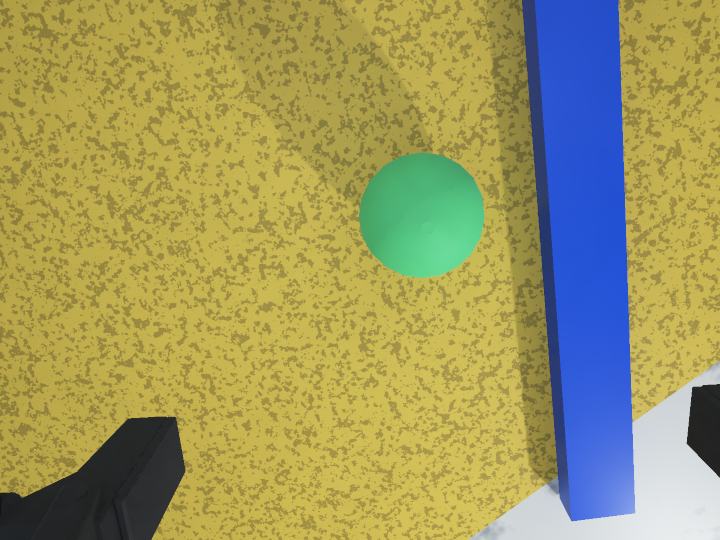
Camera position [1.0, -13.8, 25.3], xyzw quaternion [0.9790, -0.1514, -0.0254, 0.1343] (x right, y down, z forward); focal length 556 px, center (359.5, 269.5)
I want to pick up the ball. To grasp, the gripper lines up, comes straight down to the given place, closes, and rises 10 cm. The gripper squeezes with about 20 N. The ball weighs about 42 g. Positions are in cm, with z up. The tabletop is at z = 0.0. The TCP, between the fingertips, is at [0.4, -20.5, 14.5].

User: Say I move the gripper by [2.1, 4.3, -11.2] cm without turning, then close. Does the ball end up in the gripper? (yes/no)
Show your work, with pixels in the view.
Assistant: Open fingertips: [278, 173] and [562, 153]
Their height above the table: 3.4 cm
Way in: clear.
The fingers overlap it by 1.2 cm from their tips.
They meet a corner or a slope.
That's too steep for friction to hold.
Answer: no

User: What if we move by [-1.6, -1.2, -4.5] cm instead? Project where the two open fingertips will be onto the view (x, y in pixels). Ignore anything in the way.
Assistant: [196, 407] and [557, 385]

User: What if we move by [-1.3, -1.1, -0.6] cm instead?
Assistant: [158, 483] and [627, 457]
